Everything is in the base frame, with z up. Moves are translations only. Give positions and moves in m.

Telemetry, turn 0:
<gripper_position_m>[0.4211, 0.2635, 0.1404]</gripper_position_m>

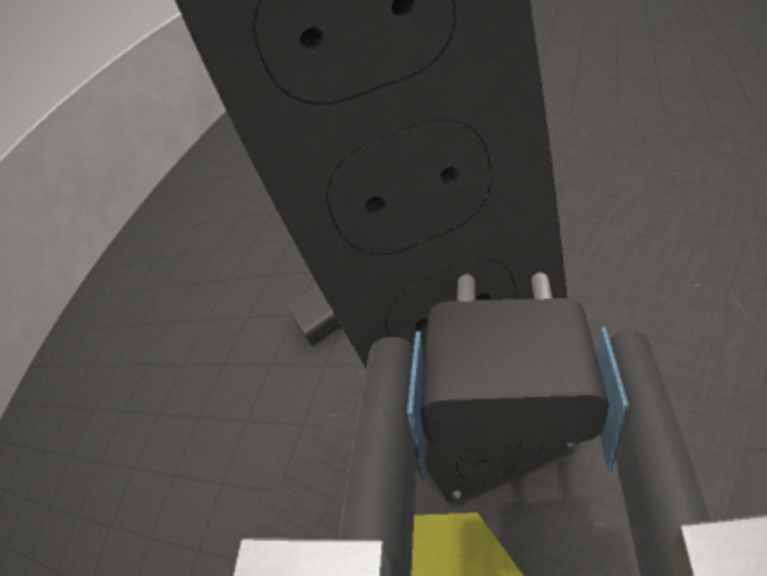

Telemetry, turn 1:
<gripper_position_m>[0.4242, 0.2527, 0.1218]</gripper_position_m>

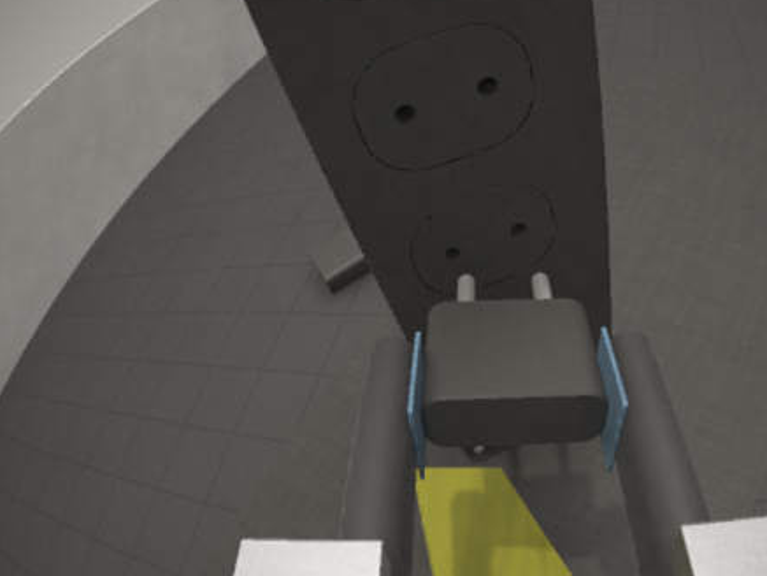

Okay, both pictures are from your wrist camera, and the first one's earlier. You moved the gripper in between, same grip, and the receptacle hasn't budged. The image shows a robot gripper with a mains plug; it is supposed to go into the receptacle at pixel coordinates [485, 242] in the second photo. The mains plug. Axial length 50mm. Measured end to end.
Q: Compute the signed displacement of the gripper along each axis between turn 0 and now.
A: [0.0031, -0.0108, -0.0186]

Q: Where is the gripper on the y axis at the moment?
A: 0.2527 m

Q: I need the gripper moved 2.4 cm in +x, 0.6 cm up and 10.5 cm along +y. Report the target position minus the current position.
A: [0.0240, 0.1050, 0.0060]
